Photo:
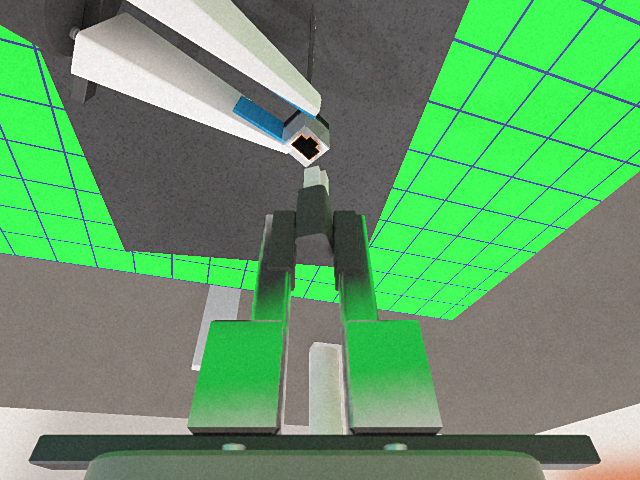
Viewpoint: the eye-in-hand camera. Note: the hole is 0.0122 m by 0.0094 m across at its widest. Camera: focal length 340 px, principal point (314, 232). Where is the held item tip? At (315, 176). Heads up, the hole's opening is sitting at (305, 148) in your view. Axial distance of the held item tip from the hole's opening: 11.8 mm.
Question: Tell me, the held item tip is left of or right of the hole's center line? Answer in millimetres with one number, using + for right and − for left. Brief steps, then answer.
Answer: Leading end at (315, 176), hole at (305, 148)
Gap along the axis ≈ 11.8 mm
Pushed straight in, it lands at (315, 161)
Its miss has a component of 10.2 px right
Scale that way ≈ 2.11 px/mm
Offset = 10.2 / 2.11 = 4.8 mm
So: 4.8
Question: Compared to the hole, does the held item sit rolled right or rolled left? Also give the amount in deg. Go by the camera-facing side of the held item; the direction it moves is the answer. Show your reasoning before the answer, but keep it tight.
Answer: Across its leading end, its midline runs from (306, 179) to (324, 174)
Matched to the hole, that would run from (308, 182) to (322, 171)
So it's rolled about 27° right
So: Right, 27°
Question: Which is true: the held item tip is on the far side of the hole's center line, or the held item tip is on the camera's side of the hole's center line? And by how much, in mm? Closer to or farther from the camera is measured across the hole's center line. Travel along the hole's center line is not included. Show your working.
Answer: Leading end at (315, 176), hole at (305, 148)
Gap along the axis ≈ 11.8 mm
Pushed straight in, it lands at (315, 161)
Its miss has a component of 13.4 px away from the camera
Scale that way ≈ 1.79 px/mm
Offset = 13.4 / 1.79 = 7.5 mm
So: Far side, 7.5 mm
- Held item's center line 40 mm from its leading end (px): (314, 242)
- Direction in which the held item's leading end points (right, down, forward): [0.01, -0.73, 0.68]
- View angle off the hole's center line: 33°
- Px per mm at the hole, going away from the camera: 1.9
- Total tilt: 0°
